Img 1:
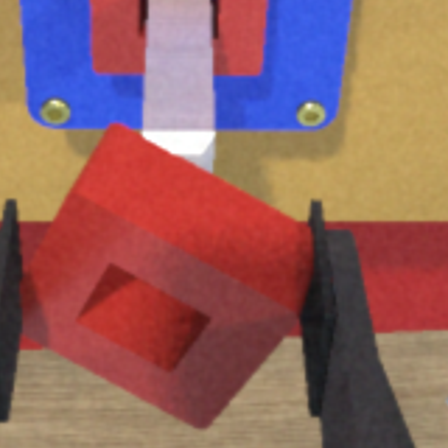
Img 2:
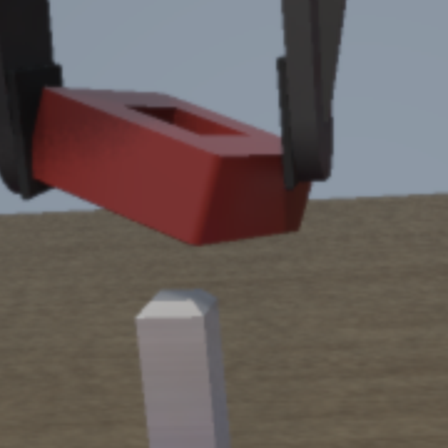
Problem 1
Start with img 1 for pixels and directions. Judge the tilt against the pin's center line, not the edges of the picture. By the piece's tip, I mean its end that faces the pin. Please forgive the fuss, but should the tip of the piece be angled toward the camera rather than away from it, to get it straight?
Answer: No
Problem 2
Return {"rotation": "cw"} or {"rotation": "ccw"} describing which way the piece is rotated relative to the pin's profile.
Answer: {"rotation": "cw"}
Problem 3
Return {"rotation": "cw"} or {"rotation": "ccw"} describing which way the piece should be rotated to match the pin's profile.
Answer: {"rotation": "ccw"}
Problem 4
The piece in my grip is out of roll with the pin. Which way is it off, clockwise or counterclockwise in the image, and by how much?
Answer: Clockwise, by 21°.
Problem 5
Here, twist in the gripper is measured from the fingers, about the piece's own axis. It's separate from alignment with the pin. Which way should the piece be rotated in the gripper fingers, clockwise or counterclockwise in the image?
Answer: Counterclockwise
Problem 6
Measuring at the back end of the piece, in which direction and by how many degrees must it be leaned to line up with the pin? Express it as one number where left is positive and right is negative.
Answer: -19°
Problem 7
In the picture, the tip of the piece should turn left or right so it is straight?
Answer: left
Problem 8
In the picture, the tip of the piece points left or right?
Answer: right
